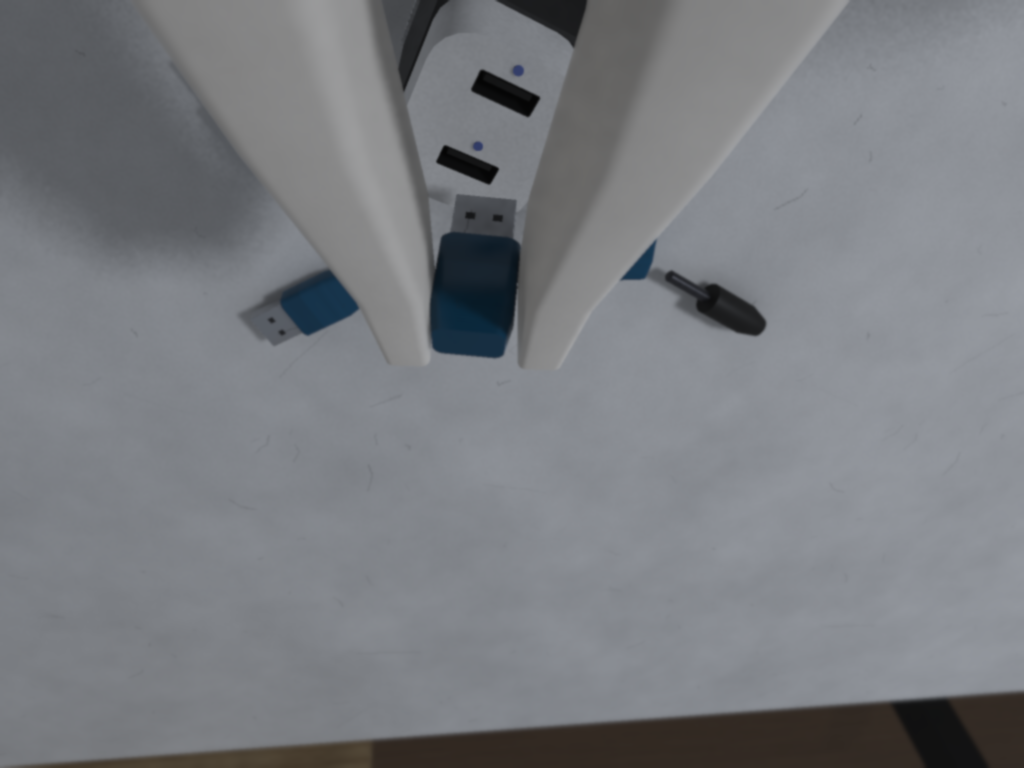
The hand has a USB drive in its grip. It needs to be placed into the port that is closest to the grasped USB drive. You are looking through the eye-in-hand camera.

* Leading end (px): [486, 204]
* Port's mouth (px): [467, 165]
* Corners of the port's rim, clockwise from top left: [444, 144], [500, 168], [490, 185], [435, 162]
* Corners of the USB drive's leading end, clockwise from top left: [456, 193], [517, 198], [515, 215], [456, 210]
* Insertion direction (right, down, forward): [0.02, -0.81, 0.58]
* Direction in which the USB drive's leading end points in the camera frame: [0.07, -0.85, 0.53]
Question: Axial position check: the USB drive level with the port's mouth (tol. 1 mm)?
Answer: No
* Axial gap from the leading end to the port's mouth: 0.0108 m
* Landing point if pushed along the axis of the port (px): [488, 170]
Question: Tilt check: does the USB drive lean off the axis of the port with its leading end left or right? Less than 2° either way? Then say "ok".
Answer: Right
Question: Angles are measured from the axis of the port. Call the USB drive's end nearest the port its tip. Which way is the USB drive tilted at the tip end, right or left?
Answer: Right
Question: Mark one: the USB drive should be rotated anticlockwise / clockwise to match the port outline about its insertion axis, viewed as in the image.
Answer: clockwise
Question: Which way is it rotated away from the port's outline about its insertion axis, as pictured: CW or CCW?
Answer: CCW
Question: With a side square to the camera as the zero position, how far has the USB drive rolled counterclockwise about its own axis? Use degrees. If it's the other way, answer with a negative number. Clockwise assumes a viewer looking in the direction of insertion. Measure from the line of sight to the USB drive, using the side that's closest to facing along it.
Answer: 4
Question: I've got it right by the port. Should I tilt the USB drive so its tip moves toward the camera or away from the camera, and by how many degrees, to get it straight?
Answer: Tip away from the camera, 4°
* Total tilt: 5°
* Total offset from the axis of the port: 0.0045 m
